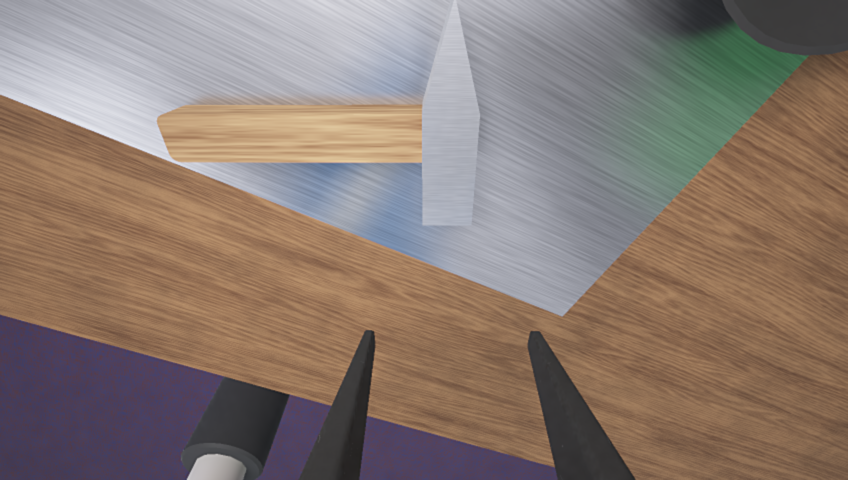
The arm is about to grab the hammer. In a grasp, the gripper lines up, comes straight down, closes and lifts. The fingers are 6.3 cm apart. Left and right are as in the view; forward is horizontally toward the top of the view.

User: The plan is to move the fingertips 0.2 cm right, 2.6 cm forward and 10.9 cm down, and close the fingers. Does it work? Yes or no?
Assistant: Yes

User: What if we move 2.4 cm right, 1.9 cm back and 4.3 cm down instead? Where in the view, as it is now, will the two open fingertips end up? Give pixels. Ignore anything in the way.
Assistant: (431, 301) and (548, 302)

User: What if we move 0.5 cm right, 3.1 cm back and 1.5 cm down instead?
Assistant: (394, 357) and (522, 358)

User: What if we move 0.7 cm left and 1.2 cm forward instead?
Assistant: (355, 315) and (516, 316)

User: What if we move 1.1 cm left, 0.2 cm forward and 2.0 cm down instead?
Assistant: (356, 300) and (495, 300)

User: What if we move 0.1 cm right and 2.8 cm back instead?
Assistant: (382, 380) and (522, 381)

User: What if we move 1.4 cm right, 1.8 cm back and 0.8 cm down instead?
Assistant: (410, 353) and (549, 353)

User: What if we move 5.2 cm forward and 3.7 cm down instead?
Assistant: (376, 184) and (527, 184)

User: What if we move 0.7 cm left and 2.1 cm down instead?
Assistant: (364, 301) and (501, 302)
